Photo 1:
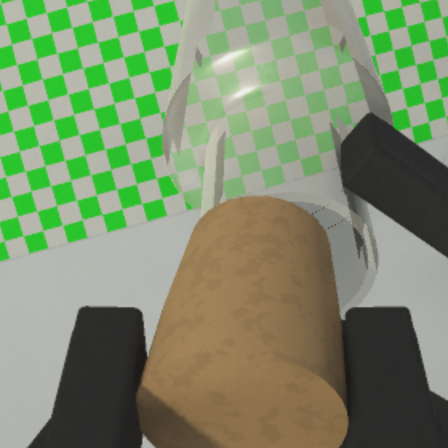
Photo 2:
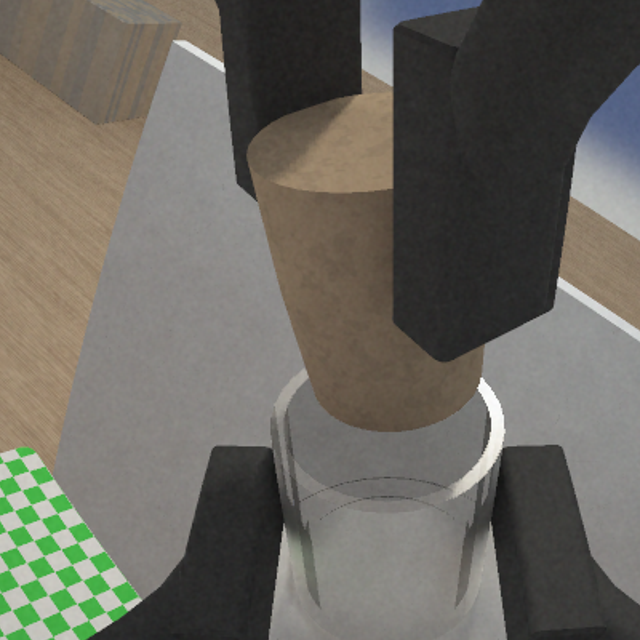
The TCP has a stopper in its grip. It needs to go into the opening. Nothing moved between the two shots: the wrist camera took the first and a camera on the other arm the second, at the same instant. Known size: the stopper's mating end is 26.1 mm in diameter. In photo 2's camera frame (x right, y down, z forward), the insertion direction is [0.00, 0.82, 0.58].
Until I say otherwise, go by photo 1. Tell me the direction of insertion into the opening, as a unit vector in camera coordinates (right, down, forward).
[0.02, -0.47, 0.88]
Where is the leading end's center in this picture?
(259, 252)
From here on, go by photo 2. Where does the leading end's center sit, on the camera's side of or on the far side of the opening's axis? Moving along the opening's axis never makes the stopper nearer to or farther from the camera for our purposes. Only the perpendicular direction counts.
far side
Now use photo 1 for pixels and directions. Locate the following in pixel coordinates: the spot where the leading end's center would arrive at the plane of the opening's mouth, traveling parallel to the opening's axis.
(259, 244)
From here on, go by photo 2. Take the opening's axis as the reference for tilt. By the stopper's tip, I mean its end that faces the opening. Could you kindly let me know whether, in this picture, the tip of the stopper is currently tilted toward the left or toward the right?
The tip is tilted toward the right.
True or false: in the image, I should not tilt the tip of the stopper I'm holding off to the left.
False
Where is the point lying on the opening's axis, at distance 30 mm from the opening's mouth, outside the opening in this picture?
(386, 221)
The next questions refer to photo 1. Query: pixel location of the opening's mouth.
(288, 268)
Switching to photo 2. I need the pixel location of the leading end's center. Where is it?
(396, 372)
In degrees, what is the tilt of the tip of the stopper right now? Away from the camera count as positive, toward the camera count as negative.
-2°
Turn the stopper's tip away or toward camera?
away
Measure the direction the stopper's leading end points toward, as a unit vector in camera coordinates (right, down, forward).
[0.10, 0.84, 0.54]
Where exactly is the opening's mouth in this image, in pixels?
(387, 419)
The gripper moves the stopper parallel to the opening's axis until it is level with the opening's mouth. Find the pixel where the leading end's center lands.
(396, 384)
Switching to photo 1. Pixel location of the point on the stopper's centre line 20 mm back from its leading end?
(249, 343)
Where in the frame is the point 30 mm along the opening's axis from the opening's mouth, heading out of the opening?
(297, 402)
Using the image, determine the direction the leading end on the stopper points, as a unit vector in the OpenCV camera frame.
[0.11, -0.52, 0.85]
